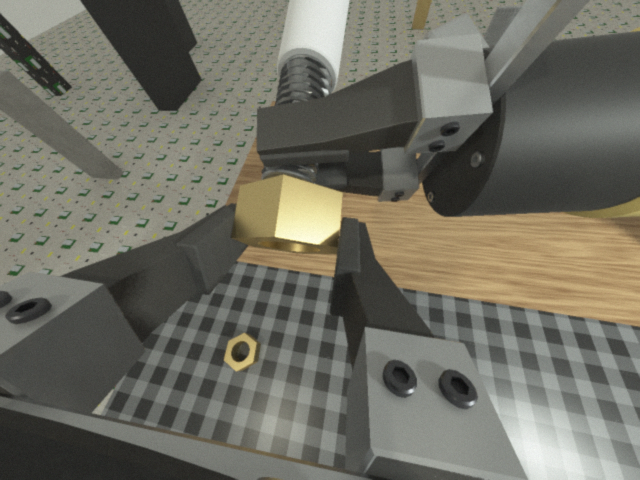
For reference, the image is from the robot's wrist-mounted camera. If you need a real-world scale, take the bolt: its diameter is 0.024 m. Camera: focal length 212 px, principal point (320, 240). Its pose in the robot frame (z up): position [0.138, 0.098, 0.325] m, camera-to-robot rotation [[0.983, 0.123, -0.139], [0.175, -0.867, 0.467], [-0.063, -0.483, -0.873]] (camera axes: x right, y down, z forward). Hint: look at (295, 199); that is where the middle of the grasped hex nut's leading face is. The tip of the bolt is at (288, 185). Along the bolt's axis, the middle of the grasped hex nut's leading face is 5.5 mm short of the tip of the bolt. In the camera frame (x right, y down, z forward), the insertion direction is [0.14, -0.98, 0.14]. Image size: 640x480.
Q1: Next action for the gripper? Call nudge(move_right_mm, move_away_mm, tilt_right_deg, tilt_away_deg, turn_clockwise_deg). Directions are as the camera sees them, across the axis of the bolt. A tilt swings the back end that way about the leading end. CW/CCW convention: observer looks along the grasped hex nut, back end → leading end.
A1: nudge(-3.9, 1.1, -2, 2, 0)
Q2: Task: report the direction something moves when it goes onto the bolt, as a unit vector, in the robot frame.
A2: [0.00, 0.94, 0.35]
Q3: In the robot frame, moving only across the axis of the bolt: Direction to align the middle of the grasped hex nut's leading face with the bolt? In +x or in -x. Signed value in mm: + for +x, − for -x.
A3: -4.0
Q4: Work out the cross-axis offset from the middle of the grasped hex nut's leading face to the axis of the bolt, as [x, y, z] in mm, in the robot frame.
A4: [-4.0, -0.1, 0.1]
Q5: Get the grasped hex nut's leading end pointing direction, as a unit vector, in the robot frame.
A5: [-0.05, 0.95, 0.32]
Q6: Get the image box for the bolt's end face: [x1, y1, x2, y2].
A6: [262, 174, 313, 195]
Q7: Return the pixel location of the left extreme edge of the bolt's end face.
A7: (262, 180)
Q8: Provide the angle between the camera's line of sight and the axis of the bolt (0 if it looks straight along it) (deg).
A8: 70 degrees
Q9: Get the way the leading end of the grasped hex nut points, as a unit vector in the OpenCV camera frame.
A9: [0.10, -0.98, 0.17]
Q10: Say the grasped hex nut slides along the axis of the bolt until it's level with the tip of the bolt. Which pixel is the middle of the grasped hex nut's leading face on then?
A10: (297, 186)
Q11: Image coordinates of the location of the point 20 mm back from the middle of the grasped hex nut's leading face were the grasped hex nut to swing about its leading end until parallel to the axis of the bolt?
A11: (287, 246)
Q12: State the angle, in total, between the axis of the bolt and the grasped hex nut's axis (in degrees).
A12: 3 degrees
